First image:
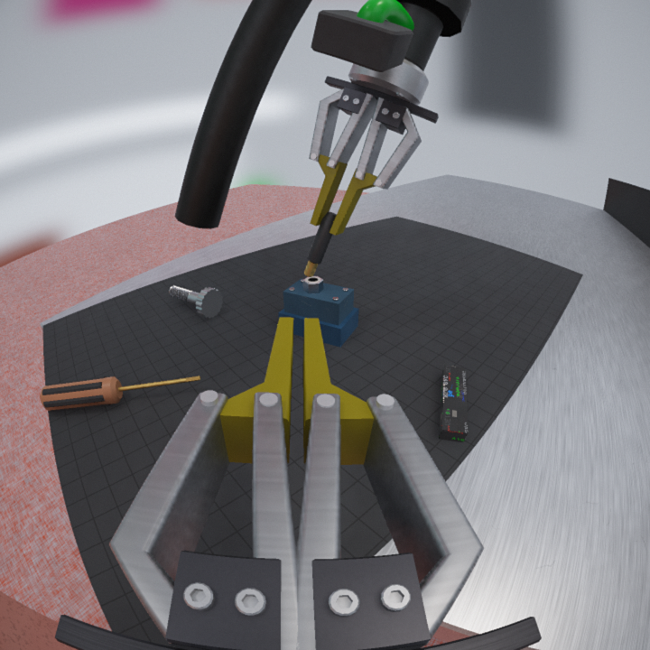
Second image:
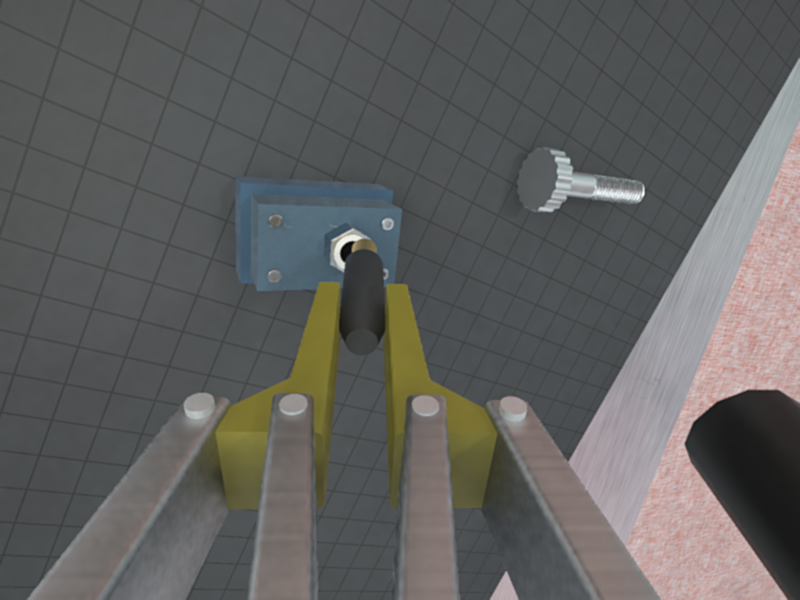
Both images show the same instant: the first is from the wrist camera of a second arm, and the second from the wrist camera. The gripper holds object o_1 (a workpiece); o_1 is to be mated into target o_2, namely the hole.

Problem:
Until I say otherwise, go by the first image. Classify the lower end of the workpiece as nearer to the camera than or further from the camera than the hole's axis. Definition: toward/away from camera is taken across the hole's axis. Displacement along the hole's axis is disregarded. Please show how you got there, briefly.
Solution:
The first image: tip at (308, 275), hole at (313, 279)
The second image: tip at (364, 248), hole at (351, 252)
Let g be the gap along the axis, d the offset away from the first image's camera, and s the offset to the right in the first image
s ≈ -3.9 mm
In the first image it looks 3.5 mm out along the axis: 0.92 g + 0.4 d = 3.5
In the second image it looks 2.1 mm out along the axis: 0.4 g + 0.86 d - 0.32 s = 2.1
Solving: g = 4.2 mm, d = -1.0 mm
Final answer: Nearer
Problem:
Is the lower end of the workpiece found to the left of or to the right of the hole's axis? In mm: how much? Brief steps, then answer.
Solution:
Tip at (308, 275), hole at (313, 279)
Gap along the axis ≈ 4.3 mm
Pushed straight in, it lands at (308, 280)
Its miss has a component of 4.8 px to the left
Scale that way ≈ 1.22 px/mm
Offset = 4.8 / 1.22 = 3.9 mm
Final answer: 3.9 mm left
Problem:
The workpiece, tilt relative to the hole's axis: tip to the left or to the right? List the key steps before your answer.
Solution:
Tip at (308, 275)
50 mm back along its center line: (330, 219)
If it were straight, that would be at (306, 215)
The difference has a component of 23.5 px to the right
At about 1.31 px/mm, that's 23.5 / 1.31 = 17.9 mm
Its rear end leans asin(17.9 / 50) = 21° that way, so its tip points to the left
Final answer: Left
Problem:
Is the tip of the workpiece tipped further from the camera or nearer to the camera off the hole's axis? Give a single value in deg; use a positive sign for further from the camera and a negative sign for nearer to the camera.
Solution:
0
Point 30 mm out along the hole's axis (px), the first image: (312, 245)
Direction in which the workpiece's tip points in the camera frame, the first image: [-0.35, 0.81, 0.47]
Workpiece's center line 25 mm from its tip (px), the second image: (363, 283)
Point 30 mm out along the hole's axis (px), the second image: (382, 280)
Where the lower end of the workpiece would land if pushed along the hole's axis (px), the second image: (360, 244)
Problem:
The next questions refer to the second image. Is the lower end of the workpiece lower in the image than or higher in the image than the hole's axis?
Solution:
Higher
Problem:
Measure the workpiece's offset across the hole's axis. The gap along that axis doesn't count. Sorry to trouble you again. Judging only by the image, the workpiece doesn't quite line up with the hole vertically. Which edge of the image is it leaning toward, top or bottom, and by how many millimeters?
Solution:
Top, 2.5 mm
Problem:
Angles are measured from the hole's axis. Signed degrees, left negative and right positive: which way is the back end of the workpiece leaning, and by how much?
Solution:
-19°
